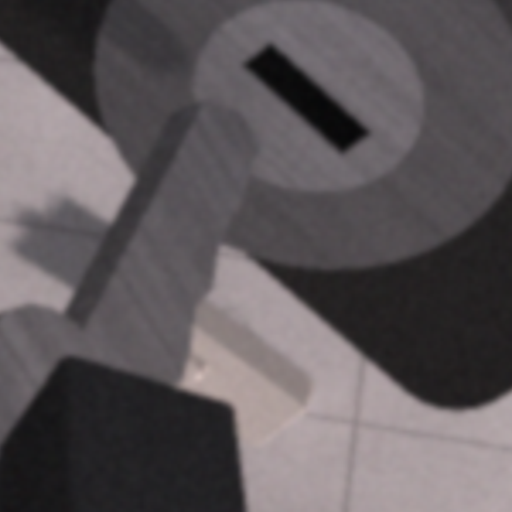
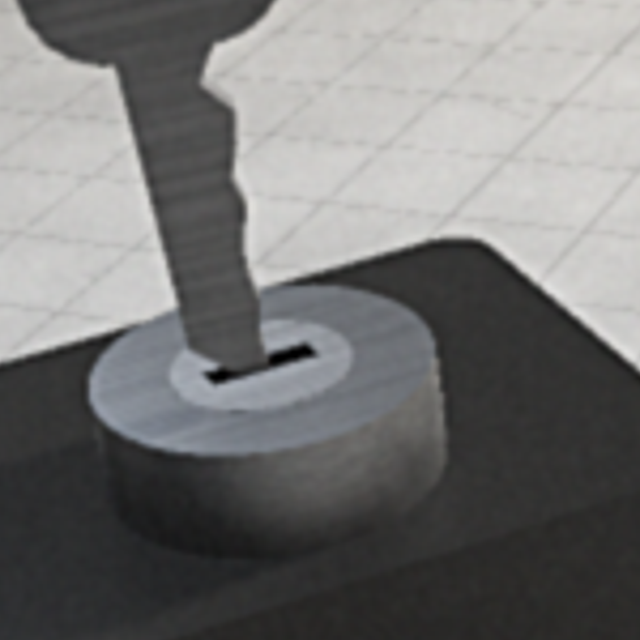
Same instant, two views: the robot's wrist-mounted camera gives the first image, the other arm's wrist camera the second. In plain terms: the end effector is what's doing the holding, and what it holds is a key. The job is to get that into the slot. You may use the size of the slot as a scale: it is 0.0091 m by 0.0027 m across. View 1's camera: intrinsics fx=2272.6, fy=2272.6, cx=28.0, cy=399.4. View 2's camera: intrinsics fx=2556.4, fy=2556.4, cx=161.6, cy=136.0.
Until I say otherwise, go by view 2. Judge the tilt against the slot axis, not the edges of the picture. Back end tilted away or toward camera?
toward
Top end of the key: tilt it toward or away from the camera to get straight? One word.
away
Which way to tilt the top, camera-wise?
Away from the camera.
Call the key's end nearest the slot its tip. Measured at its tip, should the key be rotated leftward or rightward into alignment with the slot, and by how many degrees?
Leftward, 5°
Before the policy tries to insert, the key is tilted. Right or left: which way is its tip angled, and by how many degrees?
Right, 5 degrees
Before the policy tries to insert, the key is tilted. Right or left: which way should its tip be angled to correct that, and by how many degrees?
Left, 5 degrees
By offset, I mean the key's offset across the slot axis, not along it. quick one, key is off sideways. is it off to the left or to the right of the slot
to the left
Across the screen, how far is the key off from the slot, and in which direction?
1 mm to the left
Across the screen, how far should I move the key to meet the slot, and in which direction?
1 mm to the right
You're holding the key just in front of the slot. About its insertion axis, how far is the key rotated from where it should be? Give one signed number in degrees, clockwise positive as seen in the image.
+17°
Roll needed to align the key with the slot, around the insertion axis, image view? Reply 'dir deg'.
ccw 17
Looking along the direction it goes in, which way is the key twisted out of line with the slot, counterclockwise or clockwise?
It's twisted 17° clockwise out of line.
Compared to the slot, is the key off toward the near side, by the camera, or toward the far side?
Toward the near side, 4 mm.
